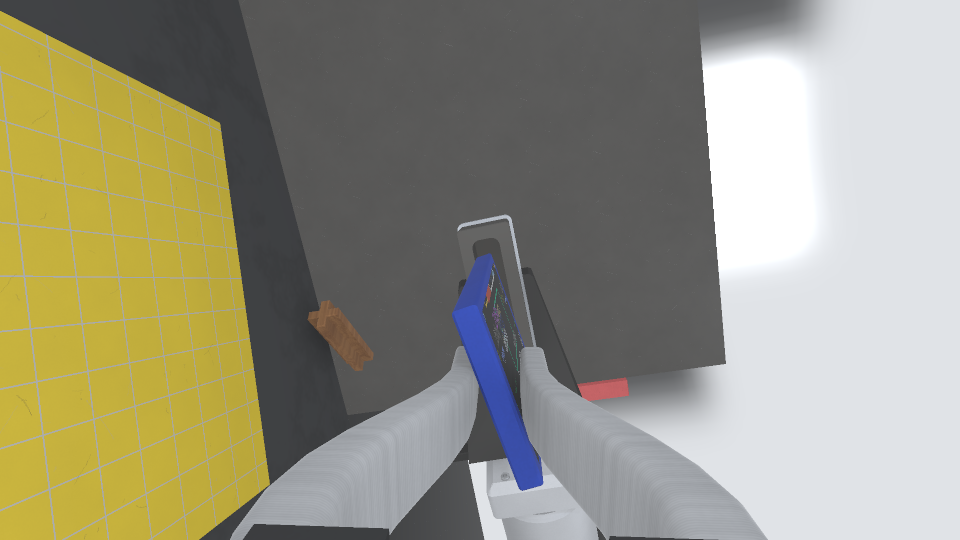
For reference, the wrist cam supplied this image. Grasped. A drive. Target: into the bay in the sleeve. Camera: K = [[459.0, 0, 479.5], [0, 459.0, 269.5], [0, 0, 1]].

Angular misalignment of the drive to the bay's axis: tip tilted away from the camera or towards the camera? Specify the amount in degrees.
0°
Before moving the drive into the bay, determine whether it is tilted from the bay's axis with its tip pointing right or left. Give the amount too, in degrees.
Right, 1°
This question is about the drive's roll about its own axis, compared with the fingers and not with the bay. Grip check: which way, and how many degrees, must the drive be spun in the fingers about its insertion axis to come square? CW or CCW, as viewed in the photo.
CW 20°
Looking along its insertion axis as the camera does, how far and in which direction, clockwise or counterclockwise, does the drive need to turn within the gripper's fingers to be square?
It needs to turn 20° clockwise in the fingers.
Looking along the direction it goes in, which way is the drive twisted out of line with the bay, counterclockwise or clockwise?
It's twisted 8° counterclockwise out of line.
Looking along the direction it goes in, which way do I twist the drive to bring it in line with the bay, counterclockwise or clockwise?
Twist it 8° clockwise.
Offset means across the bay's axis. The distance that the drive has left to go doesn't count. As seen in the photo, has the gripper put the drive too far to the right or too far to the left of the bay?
It has put it too far to the right.
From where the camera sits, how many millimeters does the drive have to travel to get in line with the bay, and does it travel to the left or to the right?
3.3 mm, to the left
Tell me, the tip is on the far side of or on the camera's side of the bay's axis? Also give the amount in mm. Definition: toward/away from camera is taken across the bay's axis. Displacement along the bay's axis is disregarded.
Far side, 1.7 mm
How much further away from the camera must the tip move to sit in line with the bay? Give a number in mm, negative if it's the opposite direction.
-1.7
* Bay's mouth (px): (497, 301)
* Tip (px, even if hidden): (504, 312)
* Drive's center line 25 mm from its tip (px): (503, 329)
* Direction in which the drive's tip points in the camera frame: [0.07, -0.19, 0.98]
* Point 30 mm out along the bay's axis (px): (496, 320)
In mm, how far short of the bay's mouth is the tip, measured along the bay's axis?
Can't tell exactly when looking along the axis: roughly 0 to 23 mm. A look from the side would help.
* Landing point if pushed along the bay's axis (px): (504, 305)
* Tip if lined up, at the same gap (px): (496, 308)
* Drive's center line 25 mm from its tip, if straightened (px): (503, 329)
